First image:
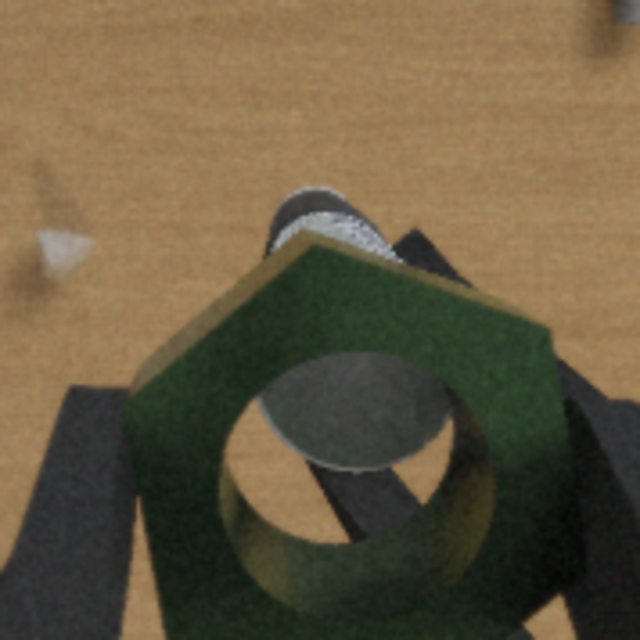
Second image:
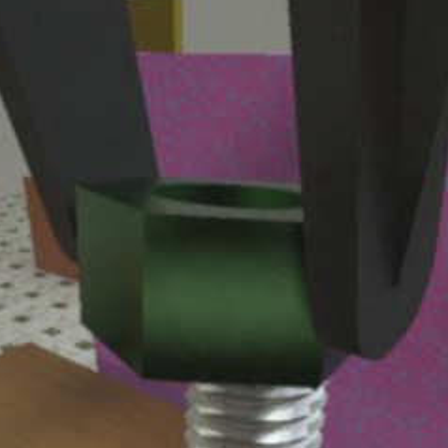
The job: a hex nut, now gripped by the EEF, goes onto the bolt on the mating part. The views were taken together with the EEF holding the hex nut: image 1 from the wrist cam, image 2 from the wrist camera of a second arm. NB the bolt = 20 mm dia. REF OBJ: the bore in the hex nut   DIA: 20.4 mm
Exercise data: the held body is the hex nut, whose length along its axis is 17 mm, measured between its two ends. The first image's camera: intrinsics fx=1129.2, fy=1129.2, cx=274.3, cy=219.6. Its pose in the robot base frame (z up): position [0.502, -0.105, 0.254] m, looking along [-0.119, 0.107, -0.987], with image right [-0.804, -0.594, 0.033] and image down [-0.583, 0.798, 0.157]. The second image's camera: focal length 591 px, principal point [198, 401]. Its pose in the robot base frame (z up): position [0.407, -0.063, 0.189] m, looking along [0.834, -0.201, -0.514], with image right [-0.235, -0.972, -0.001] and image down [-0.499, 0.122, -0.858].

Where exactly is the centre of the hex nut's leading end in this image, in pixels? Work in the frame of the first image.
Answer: [338, 431]
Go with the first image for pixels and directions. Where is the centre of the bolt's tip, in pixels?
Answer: [357, 368]
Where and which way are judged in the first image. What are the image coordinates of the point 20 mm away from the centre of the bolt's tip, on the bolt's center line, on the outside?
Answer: [374, 421]
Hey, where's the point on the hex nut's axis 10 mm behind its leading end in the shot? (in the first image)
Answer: [348, 462]
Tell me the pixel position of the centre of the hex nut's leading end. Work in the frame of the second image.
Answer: [224, 333]
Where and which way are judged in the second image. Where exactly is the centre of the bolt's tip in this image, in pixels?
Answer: [259, 333]
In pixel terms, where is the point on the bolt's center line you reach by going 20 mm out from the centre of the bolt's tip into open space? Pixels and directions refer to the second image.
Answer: [271, 173]
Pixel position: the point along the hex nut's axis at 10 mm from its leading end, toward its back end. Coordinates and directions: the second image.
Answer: [230, 255]
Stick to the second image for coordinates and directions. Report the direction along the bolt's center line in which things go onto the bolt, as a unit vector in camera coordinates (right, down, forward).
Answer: [-0.03, 0.91, 0.42]
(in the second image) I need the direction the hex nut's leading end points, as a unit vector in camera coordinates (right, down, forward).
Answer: [-0.06, 0.89, 0.45]
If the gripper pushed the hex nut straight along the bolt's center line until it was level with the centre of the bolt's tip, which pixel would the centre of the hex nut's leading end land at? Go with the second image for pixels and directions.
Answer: [224, 339]
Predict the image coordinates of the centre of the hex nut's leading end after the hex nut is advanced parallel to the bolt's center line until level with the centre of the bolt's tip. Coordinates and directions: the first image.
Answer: [337, 428]
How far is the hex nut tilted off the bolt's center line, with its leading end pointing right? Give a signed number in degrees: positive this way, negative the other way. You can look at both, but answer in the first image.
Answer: -2
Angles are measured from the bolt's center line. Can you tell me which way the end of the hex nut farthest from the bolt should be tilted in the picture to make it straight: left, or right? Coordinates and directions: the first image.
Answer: Left
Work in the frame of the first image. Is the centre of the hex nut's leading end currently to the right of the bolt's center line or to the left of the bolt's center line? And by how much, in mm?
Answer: 2 mm left
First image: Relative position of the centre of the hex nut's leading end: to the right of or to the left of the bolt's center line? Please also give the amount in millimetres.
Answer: 2 mm left
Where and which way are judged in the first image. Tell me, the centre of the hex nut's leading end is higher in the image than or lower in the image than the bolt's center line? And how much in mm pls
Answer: 5 mm lower
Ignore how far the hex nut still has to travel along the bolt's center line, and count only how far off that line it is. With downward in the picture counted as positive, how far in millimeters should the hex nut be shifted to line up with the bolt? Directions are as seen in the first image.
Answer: -5 mm
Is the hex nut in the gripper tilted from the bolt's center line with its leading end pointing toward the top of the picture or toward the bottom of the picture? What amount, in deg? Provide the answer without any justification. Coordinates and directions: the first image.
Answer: 0 degrees
